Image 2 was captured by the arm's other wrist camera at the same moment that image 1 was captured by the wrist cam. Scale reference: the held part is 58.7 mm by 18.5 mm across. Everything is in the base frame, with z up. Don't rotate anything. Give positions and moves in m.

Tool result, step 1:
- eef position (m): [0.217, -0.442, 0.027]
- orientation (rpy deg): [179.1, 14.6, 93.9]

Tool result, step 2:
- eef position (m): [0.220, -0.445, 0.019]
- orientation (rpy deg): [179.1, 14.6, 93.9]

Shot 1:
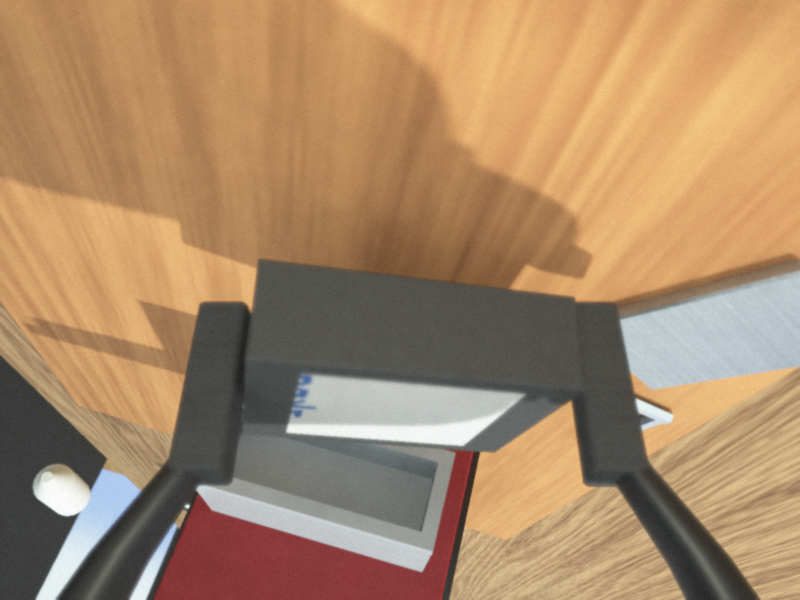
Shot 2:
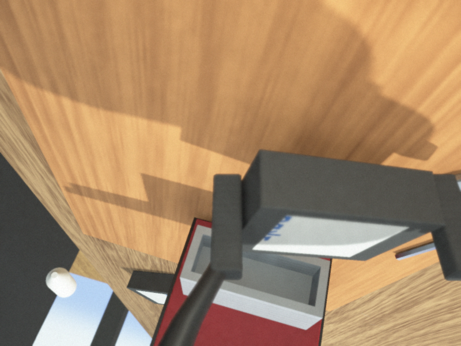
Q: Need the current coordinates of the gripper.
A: [0.220, -0.445, 0.019]

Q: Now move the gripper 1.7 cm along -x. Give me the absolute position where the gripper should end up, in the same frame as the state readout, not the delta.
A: [0.203, -0.445, 0.019]

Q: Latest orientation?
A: [179.1, 14.6, 93.9]

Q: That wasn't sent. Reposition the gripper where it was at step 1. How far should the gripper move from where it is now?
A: [-0.003, 0.003, 0.008]
